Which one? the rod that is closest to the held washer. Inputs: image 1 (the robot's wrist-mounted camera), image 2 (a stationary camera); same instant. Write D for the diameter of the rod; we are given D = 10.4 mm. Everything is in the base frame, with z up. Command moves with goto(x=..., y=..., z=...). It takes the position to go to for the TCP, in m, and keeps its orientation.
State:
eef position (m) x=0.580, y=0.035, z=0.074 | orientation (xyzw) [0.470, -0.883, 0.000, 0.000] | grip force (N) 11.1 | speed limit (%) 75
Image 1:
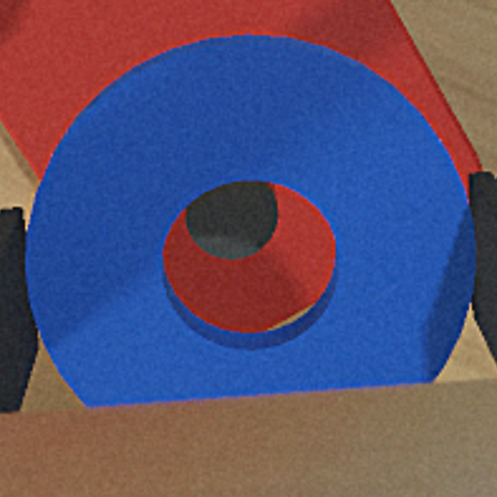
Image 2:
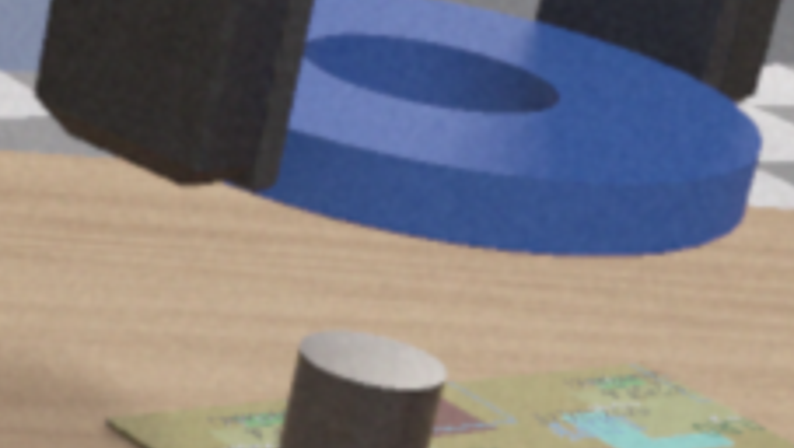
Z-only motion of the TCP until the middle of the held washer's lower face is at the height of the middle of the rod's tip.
goto(x=0.580, y=0.035, z=0.057)
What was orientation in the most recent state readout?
[0.470, -0.883, 0.000, 0.000]
